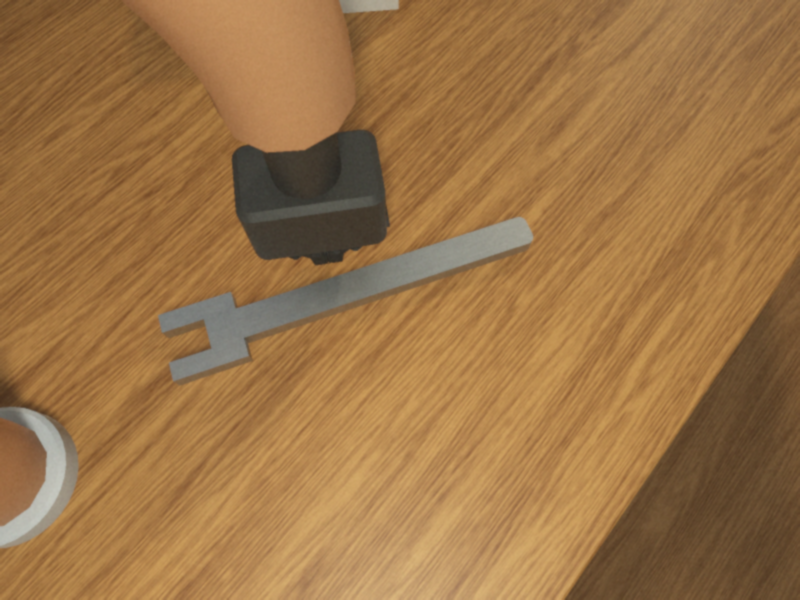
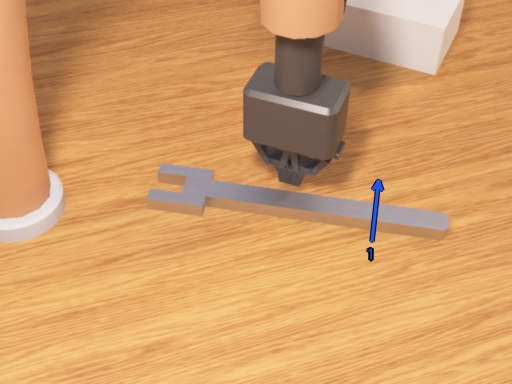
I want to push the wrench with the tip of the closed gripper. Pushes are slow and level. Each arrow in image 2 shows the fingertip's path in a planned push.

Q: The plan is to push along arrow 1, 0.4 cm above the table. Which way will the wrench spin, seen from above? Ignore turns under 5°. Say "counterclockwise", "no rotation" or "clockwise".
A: counterclockwise
